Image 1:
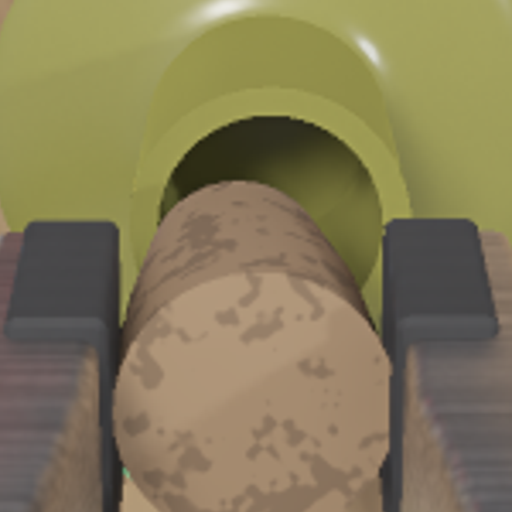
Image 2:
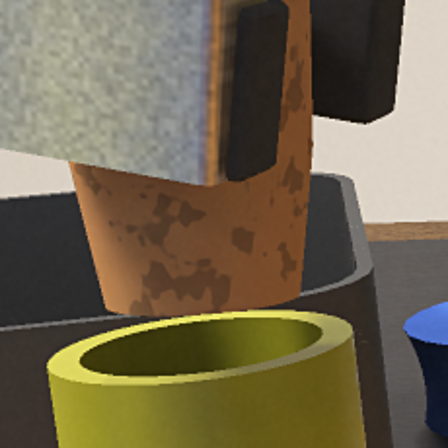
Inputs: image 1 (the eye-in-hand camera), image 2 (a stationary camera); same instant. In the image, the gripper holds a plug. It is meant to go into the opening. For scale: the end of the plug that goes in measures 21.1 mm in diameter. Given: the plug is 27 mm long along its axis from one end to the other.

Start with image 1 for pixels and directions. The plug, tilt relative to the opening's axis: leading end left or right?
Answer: left
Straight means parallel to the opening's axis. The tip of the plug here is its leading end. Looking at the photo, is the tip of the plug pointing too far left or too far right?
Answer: It's pointing too far left.
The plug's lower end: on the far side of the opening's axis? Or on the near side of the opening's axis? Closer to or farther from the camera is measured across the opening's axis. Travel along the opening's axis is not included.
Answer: far side
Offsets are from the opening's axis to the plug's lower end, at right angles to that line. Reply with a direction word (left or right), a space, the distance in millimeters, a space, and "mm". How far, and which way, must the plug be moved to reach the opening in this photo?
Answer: right 3 mm
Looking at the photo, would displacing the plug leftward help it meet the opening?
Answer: No
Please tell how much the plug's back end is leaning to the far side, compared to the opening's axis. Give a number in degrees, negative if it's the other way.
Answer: +1
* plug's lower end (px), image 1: (236, 268)
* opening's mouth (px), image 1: (270, 225)
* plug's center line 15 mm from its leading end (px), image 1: (246, 340)
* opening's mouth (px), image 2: (202, 345)
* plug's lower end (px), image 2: (204, 299)
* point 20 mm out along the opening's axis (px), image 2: (174, 132)
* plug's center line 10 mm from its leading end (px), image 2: (195, 190)
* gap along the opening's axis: 5 mm
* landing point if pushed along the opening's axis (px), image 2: (211, 353)
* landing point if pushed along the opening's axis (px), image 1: (237, 248)
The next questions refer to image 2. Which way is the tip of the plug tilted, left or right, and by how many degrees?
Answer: Left, 3 degrees
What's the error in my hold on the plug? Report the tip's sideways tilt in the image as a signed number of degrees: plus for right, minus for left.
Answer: -3°
